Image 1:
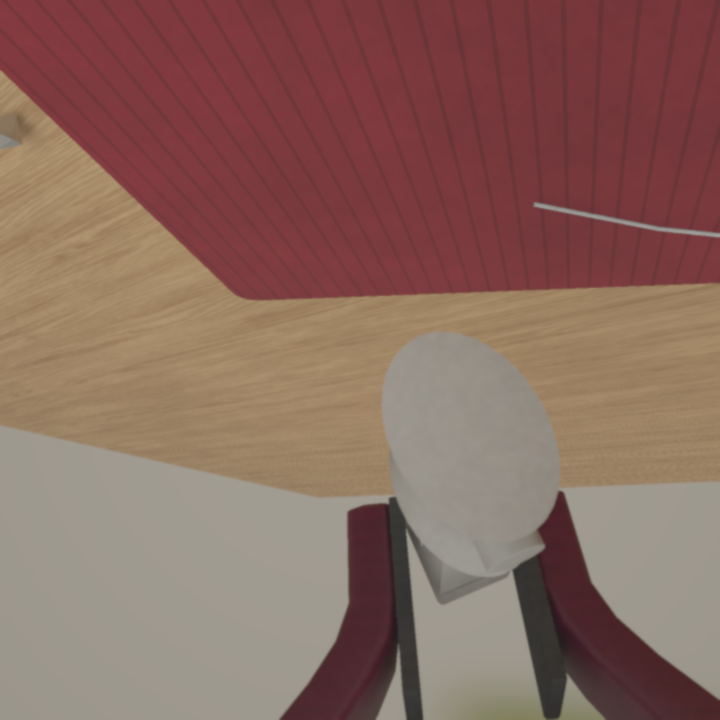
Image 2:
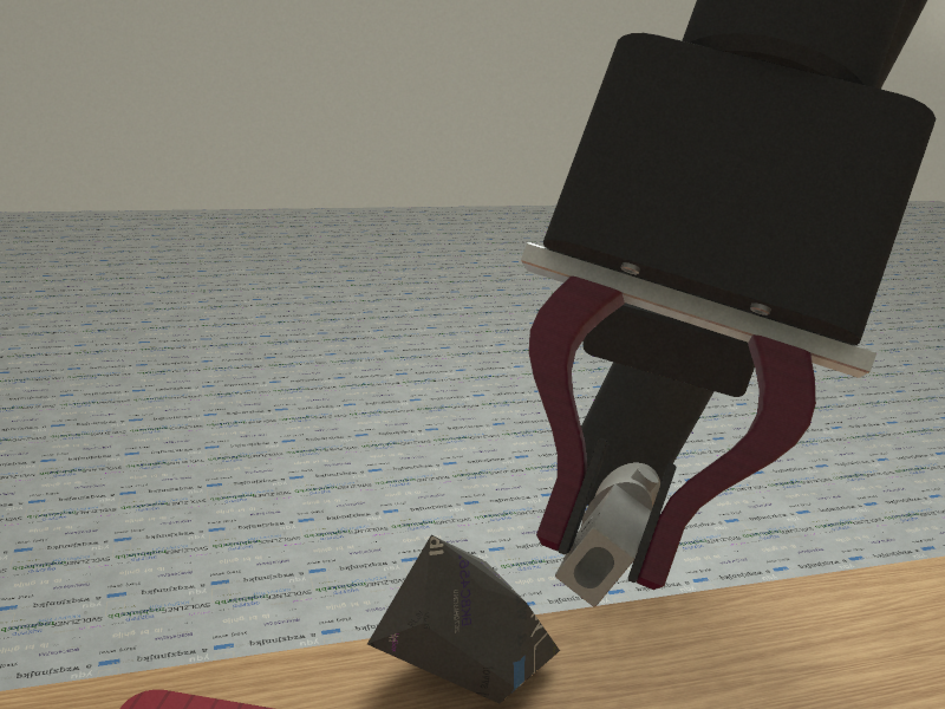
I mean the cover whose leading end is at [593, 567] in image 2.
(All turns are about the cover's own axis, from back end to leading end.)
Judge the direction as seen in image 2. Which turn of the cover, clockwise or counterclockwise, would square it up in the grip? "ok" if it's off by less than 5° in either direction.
Counterclockwise
